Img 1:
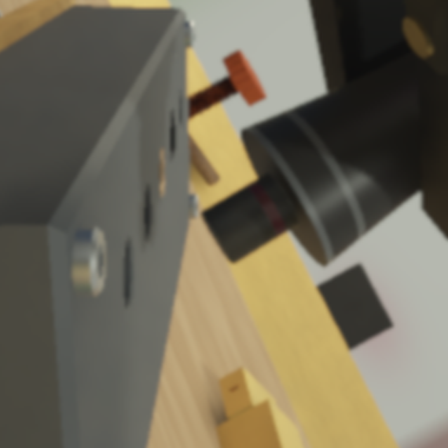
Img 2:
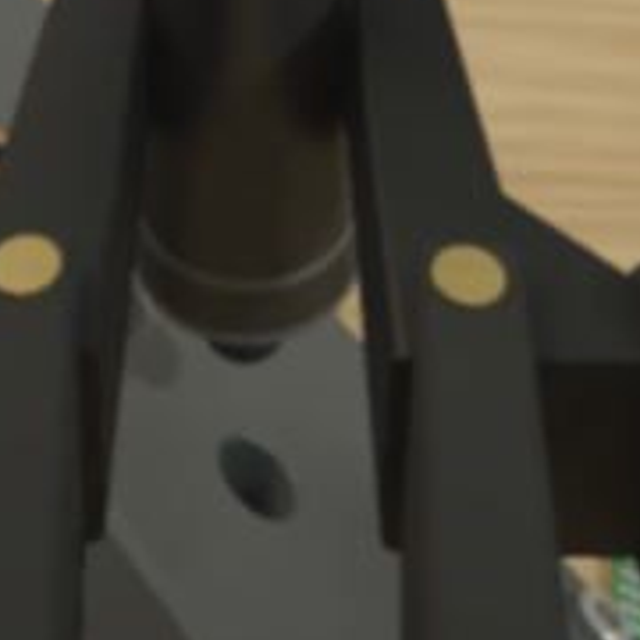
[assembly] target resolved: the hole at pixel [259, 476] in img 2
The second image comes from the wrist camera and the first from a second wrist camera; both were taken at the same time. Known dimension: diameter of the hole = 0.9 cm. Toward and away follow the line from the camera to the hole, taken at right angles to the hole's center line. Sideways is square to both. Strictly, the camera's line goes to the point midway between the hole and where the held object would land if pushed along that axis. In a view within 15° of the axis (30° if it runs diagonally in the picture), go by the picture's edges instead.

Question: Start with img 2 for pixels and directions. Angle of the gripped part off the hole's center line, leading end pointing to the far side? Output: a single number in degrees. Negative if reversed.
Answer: 23
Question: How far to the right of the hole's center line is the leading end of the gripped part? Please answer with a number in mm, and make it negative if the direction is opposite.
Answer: -8.9
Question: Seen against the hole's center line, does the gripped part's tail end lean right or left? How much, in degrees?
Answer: 22° left
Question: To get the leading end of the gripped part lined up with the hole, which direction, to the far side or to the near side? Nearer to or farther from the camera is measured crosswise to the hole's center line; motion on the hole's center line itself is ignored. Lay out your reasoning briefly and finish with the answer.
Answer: Img 2: leading end at (244, 329), hole at (259, 476)
Img 1: leading end at (216, 238), hole at (128, 274)
Let g be the gap along the axis, d the offset away from img 2's camera, and s the offset to the right in img 2
s ≈ -8.9 mm
In img 2 it looks 8.8 mm out along the axis: 0.82 g + 0.57 d + 0.02 s = 8.8
In img 1 it looks -4.6 mm across the axis (down is positive): 0.81 d + 0.59 s = -4.6
Solving: g = 10.4 mm, d = 0.8 mm
Answer: Near side
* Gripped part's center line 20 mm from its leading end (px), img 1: (338, 165)
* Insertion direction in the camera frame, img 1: [-0.98, 0.00, -0.19]
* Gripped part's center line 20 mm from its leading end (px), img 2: (246, 171)
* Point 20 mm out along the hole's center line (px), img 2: (363, 321)
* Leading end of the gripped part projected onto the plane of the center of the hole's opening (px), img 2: (193, 407)
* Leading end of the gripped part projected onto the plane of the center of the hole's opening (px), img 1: (136, 240)
